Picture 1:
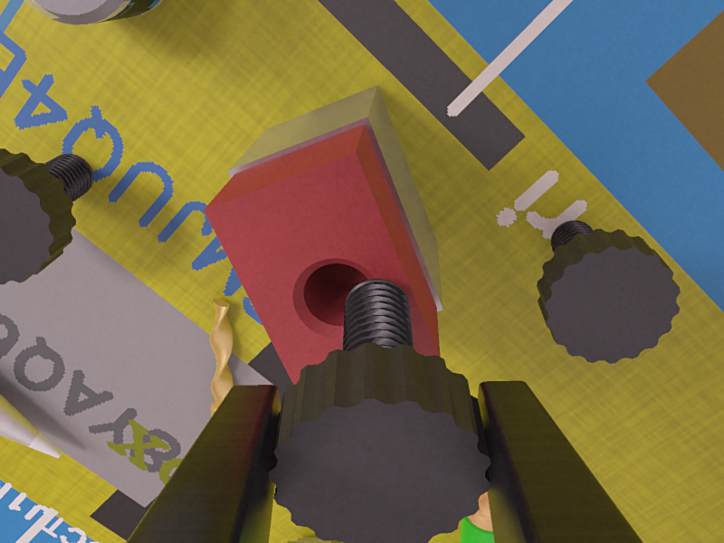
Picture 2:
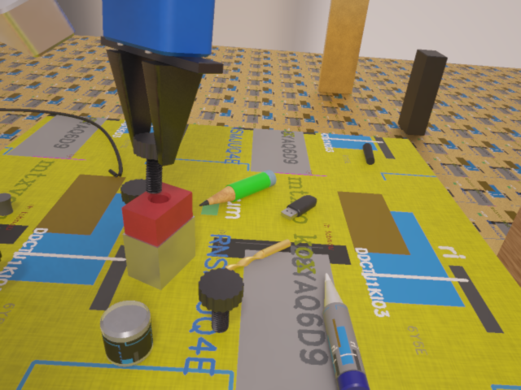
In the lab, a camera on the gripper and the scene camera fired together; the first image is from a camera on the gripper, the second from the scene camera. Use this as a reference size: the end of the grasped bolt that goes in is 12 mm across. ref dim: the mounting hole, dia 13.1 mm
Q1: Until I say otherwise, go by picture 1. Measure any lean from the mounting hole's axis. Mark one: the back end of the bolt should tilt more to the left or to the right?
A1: left
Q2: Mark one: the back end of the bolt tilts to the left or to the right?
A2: right
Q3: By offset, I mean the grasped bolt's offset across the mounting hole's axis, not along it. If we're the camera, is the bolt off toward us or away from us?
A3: toward us
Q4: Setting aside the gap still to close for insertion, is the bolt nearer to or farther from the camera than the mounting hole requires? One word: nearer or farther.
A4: nearer
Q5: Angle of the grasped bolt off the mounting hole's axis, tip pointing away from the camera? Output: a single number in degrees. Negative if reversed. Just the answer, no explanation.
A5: -7
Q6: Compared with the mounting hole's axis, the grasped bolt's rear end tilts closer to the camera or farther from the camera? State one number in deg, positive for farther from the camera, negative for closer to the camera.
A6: 7
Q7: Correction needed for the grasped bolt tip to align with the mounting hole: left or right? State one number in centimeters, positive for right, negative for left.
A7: -0.73
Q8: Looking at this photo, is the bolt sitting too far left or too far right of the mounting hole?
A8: It's sitting too far right.
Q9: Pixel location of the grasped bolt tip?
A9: (377, 304)
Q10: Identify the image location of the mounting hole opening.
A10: (337, 299)
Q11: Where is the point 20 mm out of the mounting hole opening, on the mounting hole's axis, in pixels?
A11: (324, 357)
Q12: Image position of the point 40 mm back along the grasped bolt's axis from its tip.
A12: (380, 481)
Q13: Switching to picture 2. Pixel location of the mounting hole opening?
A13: (159, 197)
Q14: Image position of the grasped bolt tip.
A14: (153, 190)
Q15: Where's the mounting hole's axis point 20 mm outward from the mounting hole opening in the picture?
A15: (157, 173)
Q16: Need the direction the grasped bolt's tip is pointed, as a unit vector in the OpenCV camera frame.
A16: [-0.13, 0.91, 0.40]
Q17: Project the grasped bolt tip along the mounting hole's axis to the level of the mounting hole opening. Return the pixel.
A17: (153, 193)
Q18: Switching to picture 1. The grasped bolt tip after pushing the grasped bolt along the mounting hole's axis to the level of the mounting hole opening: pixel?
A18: (377, 299)
